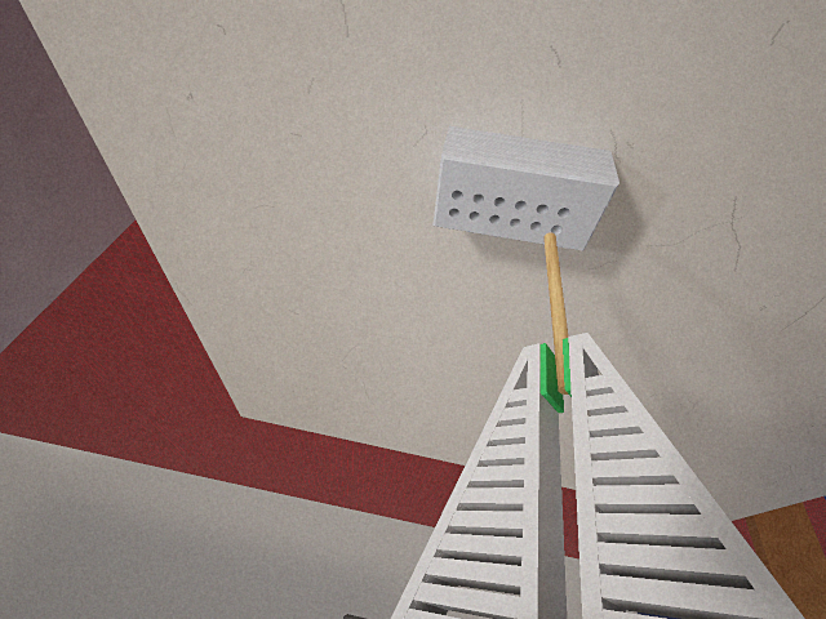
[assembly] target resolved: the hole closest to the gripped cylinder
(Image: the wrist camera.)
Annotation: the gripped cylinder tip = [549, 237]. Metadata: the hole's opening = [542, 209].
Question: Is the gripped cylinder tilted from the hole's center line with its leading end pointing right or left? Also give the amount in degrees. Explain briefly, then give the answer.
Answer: Leading end at [549, 237]
50 mm back along its center line: [562, 351]
If it were straight, that would be at [556, 352]
The difference has a component of 5.8 px right
At about 3.82 px/mm, that's 5.8 / 3.82 = 1.5 mm
Its back end leans asin(1.5 / 50) = 2° that way, so its leading end points left
Answer: Left, 2 deg
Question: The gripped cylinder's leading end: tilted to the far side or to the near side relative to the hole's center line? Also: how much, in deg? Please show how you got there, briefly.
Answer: Leading end at [549, 237]
50 mm back along its center line: [562, 351]
If it were straight, that would be at [556, 352]
The difference has a component of 1.1 px to the near side
At about 2.08 px/mm, that's 1.1 / 2.08 = 0.5 mm
Its back end leans asin(0.5 / 50) = 1° that way, so its leading end points to the far side
Answer: Far side, 1 deg
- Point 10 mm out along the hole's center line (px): [543, 225]
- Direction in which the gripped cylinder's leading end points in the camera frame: [0.14, -0.75, 0.64]
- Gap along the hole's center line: 17.0 mm
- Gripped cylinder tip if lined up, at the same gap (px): [543, 237]
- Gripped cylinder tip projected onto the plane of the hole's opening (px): [548, 209]
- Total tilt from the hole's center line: 2 deg
